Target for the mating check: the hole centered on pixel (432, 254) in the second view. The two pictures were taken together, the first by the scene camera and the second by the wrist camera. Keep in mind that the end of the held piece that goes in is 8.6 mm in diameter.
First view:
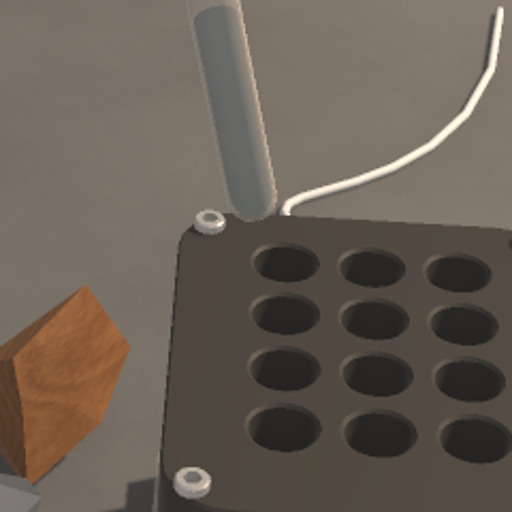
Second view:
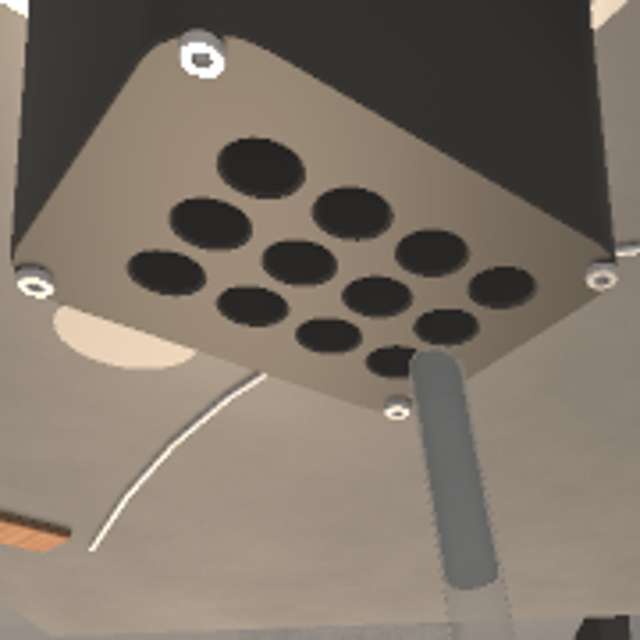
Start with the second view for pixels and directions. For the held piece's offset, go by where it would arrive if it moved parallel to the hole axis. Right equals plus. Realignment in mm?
1 mm

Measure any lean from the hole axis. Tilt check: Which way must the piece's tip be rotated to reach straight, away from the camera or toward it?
The tip must be rotated 11° toward the camera.

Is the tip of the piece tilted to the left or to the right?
The tip is tilted to the left.

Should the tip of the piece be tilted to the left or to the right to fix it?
The tip should be tilted to the right.

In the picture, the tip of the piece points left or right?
left

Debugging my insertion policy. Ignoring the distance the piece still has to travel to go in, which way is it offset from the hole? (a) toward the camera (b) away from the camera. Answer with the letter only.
a
